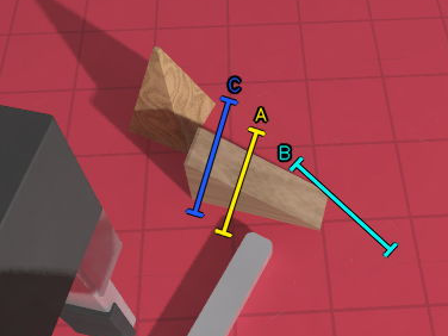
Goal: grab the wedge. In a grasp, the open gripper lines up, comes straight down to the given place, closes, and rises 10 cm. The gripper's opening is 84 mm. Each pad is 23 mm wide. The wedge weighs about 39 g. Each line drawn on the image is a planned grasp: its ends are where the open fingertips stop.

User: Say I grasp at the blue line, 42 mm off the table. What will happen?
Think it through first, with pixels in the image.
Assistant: Open fingertips: [194, 213] and [228, 100]
Way in: clear.
The fingers overlap it by 7 mm from their tips.
Width at the pads: 28 mm
Once gripped, the pads press on it about 5° from head-on.
Weight: about 39 g
Center of mass: [241, 181], 23 mm horizontally from the middle of where it's gripped
The pads can hold that.
Answer: It's held firmly, and lifts cleanly.
